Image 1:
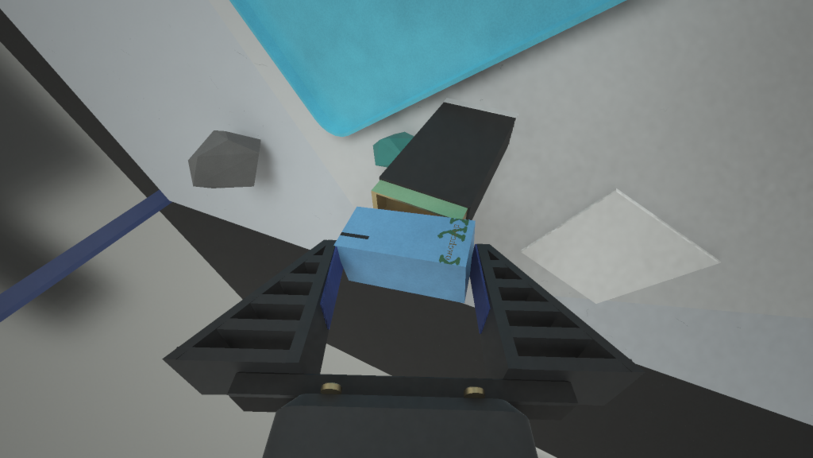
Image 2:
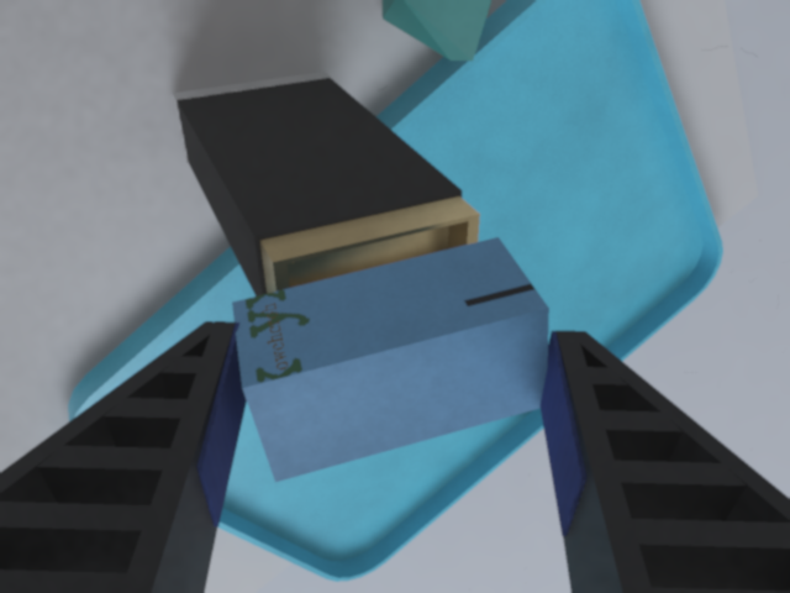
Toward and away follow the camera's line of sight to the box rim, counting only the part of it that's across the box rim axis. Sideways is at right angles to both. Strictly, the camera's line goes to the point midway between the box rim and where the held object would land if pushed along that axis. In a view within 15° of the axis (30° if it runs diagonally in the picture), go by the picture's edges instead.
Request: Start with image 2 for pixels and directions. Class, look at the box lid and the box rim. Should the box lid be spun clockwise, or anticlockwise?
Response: clockwise
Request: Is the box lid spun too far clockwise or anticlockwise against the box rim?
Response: anticlockwise
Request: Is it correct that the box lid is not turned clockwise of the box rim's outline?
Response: Yes
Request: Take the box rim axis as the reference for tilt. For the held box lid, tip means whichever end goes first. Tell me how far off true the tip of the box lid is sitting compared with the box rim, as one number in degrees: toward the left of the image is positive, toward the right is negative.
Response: -9°
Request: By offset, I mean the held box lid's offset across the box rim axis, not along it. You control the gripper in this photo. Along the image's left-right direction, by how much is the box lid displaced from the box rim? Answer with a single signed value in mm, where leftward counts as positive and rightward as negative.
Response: +5.8 mm
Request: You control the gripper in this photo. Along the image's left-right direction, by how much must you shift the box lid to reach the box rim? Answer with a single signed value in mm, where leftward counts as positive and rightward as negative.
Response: -5.8 mm
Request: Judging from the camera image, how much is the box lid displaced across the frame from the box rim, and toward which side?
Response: 5.8 mm toward the left
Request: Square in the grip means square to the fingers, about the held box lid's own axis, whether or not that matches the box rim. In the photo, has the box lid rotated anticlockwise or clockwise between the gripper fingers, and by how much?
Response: It has rotated 8° anticlockwise between the fingers.
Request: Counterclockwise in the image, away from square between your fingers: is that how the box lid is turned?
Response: Yes
